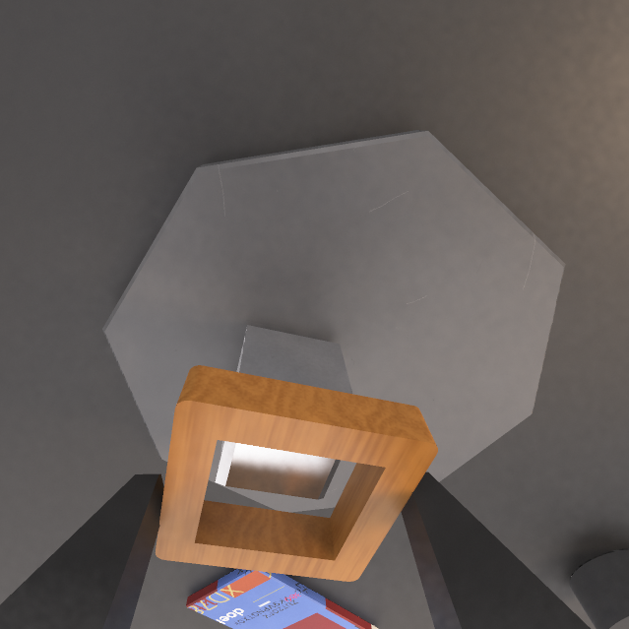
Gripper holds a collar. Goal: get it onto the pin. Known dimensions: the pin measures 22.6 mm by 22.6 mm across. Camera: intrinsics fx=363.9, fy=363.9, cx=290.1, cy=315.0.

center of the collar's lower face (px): (283, 466)
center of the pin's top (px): (283, 460)
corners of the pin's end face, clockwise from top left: (243, 415), (347, 433), (317, 499), (225, 486)
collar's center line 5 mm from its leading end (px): (283, 491)
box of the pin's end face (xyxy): [225, 415, 347, 499]
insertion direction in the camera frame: [-0.02, -0.47, 0.88]
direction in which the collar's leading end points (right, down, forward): [-0.02, -0.47, 0.88]
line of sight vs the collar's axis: 51°
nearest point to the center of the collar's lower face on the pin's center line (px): (283, 469)
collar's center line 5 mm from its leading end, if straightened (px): (283, 491)
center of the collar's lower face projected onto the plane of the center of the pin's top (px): (283, 457)
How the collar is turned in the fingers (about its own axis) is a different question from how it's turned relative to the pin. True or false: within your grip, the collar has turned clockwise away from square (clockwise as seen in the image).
True
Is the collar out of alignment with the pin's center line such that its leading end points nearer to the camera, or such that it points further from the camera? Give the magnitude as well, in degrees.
0°
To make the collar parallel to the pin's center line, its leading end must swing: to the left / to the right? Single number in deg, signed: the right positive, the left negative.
0
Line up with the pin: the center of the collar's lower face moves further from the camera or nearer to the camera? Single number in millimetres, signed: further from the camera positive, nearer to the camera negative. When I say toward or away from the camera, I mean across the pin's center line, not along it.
1
